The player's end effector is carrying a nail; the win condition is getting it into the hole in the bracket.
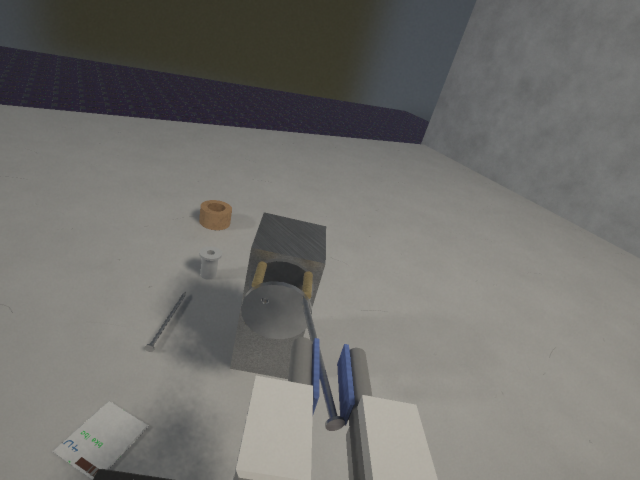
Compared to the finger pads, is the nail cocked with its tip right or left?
Left
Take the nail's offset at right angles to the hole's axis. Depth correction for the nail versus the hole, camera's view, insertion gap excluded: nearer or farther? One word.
farther
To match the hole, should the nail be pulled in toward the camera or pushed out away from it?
Pushed out
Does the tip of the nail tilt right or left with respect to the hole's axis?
Left
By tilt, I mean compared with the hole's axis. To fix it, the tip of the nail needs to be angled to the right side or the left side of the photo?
It needs to be angled to the right side.
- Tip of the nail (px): (303, 296)
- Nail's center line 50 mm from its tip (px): (327, 394)
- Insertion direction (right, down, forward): [0.02, -0.50, 0.87]
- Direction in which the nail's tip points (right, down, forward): [-0.20, -0.53, 0.82]
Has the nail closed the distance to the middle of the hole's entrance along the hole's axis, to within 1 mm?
No
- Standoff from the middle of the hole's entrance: 14 mm
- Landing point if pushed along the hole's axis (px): (305, 277)
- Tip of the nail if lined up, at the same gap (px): (260, 320)
